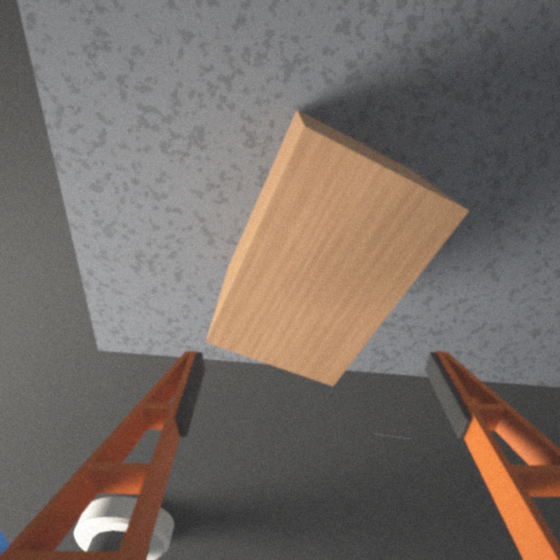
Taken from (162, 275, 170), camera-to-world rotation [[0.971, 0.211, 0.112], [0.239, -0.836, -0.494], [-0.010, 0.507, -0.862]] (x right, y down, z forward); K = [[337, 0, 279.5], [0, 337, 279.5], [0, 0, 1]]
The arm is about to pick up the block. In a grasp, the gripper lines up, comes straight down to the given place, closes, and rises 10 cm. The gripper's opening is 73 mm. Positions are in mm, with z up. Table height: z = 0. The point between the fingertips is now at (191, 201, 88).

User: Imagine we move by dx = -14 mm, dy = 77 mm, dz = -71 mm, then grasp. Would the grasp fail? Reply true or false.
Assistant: true

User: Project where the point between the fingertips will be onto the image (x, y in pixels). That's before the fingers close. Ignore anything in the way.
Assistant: (323, 85)

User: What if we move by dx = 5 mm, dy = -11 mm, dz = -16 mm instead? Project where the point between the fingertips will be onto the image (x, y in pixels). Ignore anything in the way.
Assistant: (315, 353)

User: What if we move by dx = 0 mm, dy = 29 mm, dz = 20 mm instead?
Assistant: (356, 334)

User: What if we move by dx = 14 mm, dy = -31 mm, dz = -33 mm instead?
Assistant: (319, 362)

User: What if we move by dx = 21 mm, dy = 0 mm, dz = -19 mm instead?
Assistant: (363, 335)

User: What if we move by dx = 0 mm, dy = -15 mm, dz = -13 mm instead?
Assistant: (300, 365)

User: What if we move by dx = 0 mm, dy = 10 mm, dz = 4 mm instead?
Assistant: (325, 346)

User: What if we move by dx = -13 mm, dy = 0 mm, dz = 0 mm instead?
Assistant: (276, 353)
